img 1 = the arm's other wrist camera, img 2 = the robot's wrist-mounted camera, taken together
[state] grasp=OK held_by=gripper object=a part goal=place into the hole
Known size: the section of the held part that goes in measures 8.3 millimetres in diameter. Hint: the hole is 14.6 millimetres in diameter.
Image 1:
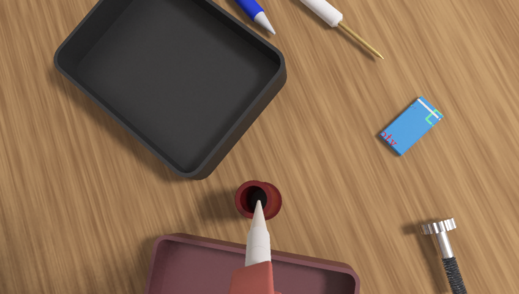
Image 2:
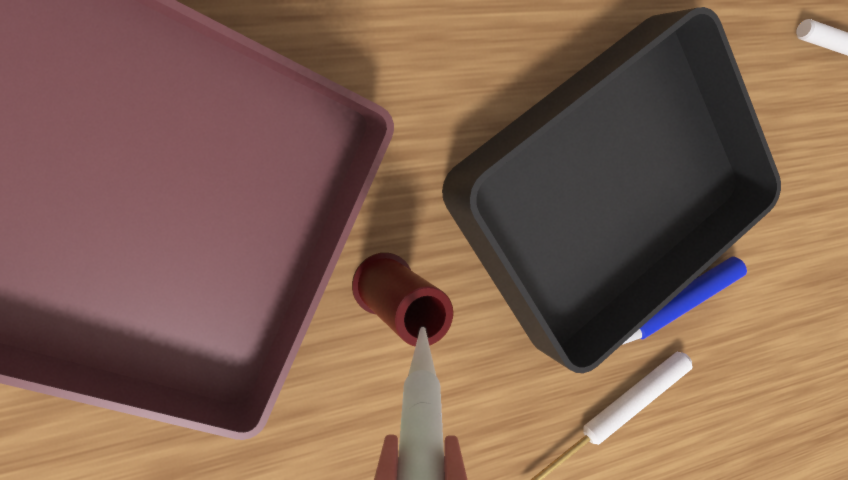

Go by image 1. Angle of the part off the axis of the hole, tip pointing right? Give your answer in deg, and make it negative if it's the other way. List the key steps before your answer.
Tip at (258, 201)
50 mm back along its center line: (258, 245)
If it were straight, that would be at (243, 199)
The difference has a component of 14.1 px right
At about 2.5 px/mm, that's 14.1 / 2.5 = 5.6 mm
Its tail end leans asin(5.6 / 50) = 6° that way, so its tip points left
So: -6
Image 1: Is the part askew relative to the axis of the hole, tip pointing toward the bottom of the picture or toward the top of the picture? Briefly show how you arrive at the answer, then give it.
Tip at (258, 201)
50 mm back along its center line: (258, 245)
If it were straight, that would be at (243, 199)
The difference has a component of 46.9 px toward the bottom of the picture
At about 2.58 px/mm, that's 46.9 / 2.58 = 18.2 mm
Its tail end leans asin(18.2 / 50) = 21° that way, so its tip points toward the top of the picture
So: Up
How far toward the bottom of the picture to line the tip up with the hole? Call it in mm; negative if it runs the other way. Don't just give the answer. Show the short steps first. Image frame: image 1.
Tip at (258, 201), hole at (253, 199)
Gap along the axis ≈ 3.0 mm
Pushed straight in, it lands at (259, 201)
Its miss has a component of 2.3 px toward the bottom of the picture
Scale that way ≈ 1.91 px/mm
Offset = 2.3 / 1.91 = 1.2 mm
So: -1.2
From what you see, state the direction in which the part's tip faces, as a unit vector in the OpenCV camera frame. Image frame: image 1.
[0.01, -0.20, 0.98]
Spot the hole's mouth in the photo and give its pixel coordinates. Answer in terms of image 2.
(425, 317)
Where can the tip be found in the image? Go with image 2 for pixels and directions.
(422, 329)
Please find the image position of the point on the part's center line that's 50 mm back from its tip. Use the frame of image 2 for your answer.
(421, 401)
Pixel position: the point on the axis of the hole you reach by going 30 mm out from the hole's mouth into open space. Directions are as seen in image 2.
(465, 349)
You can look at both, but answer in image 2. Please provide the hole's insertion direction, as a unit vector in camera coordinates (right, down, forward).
[-0.37, -0.18, 0.91]
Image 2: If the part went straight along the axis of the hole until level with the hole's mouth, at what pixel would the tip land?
(419, 326)
